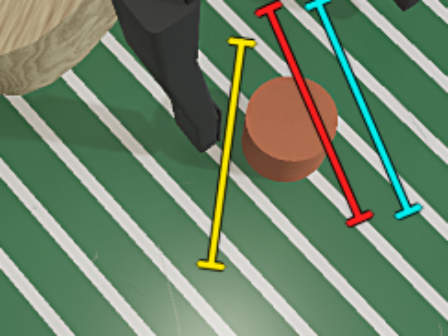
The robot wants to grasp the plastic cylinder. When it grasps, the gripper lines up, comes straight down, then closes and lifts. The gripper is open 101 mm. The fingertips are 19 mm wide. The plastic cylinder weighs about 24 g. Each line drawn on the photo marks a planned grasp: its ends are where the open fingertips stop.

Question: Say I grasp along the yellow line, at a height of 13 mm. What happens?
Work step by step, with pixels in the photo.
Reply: Open fingertips: (211, 265) and (241, 42)
Way in: clear.
The fingers overlap it by 11 mm from their tips.
They only catch its edge, so the first finger pushes it aside.
Answer: A finger catches its edge, and pushes it aside.
